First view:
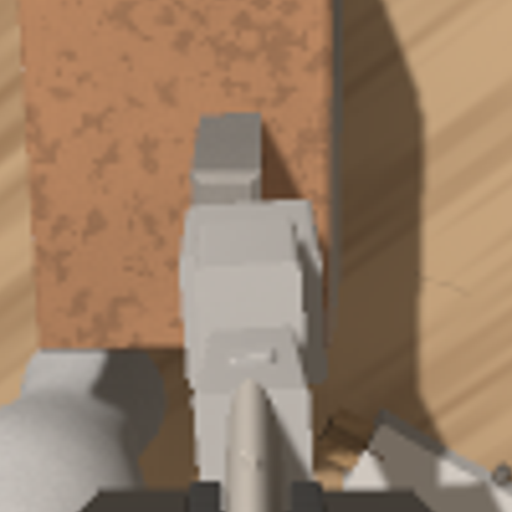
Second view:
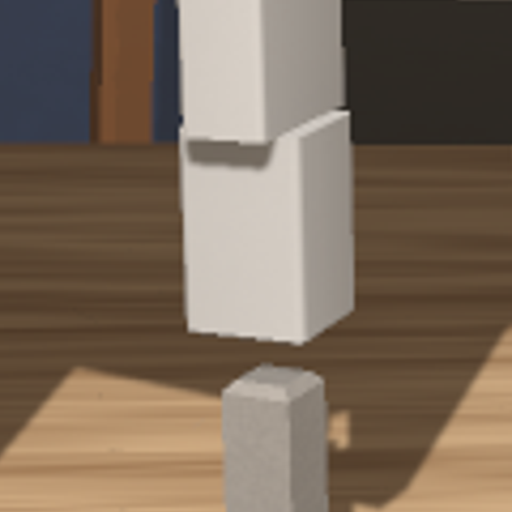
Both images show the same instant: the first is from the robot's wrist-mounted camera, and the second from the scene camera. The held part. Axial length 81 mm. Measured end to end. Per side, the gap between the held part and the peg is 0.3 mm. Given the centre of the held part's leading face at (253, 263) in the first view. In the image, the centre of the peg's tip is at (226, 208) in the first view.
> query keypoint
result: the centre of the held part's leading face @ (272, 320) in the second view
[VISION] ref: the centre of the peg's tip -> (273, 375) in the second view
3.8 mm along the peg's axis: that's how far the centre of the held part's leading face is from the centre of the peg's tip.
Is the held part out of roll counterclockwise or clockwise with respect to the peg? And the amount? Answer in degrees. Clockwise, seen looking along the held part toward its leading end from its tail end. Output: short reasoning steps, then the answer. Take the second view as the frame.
Across its leading end, its midline runs from (213, 314) to (331, 327)
Matched to the peg, that would run from (215, 313) to (329, 328)
So it's rolled about 3° counterclockwise
=> counterclockwise, 3 degrees
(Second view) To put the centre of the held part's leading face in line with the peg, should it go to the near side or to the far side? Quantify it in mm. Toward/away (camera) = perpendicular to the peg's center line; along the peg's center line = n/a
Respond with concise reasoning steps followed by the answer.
The second view: leading end at (272, 320), peg at (273, 375)
The first view: leading end at (253, 263), peg at (226, 208)
Let g be the gap along the axis, d the offset away from the second view's camera, and s the offset to the right in the second view
s ≈ 0.0 mm
In the second view it looks 5.3 mm out along the axis: 0.95 g + 0.32 d = 5.3
In the first view it looks 5.3 mm out along the axis: 0.23 g + 0.8 d + 0.55 s = 5.3
Solving: g = 3.7 mm, d = 5.6 mm
=> near side, 5.6 mm
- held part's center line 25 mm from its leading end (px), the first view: (254, 336)
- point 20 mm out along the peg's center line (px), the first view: (223, 258)
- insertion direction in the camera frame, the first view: [0.00, -0.37, 0.93]
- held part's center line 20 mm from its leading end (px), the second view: (265, 122)
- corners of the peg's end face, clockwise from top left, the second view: (236, 379), (262, 364), (309, 371), (283, 386)
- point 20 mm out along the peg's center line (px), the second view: (267, 173)
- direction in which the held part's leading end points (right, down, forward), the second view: [0.02, 0.98, 0.21]
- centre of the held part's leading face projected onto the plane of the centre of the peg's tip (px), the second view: (273, 357)
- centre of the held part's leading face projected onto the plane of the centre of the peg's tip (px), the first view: (253, 254)
